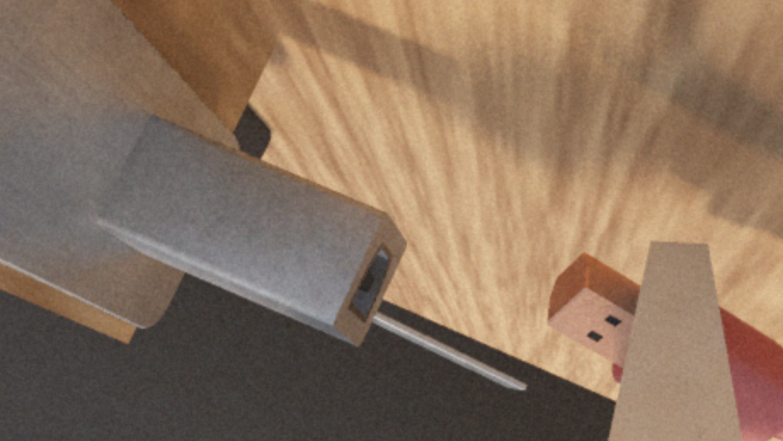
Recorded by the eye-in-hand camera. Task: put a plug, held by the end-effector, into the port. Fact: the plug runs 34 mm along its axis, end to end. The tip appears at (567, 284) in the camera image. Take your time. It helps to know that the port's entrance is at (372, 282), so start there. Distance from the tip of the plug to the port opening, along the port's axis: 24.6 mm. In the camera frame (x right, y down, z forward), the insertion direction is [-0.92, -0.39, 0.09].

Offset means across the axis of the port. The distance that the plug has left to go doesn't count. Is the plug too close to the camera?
Yes.
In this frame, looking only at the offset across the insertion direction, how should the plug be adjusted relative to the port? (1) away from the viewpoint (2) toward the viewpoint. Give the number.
1
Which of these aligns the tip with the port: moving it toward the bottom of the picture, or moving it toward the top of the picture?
Down
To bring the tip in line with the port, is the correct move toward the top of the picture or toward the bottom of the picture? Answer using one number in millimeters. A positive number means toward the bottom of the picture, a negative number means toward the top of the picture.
9.2
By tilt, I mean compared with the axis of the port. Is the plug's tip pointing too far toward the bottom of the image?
No
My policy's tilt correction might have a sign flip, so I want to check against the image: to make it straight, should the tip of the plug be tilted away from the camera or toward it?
The tip should be tilted away from the camera.
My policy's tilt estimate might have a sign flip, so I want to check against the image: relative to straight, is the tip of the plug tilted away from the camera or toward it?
The tip is tilted toward the camera.
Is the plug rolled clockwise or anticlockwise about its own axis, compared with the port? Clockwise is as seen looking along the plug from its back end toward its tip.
Clockwise
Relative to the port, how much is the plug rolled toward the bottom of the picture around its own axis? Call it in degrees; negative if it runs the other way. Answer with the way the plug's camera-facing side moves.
-39
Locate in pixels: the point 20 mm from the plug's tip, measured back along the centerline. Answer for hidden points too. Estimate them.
(693, 359)
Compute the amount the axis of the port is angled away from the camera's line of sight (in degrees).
75
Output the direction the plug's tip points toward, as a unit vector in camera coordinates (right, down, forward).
[-0.79, -0.44, -0.42]
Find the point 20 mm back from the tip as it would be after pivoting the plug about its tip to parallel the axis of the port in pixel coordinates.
(722, 350)
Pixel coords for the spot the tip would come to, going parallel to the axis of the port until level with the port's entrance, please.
(381, 206)
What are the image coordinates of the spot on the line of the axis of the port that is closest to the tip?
(546, 356)
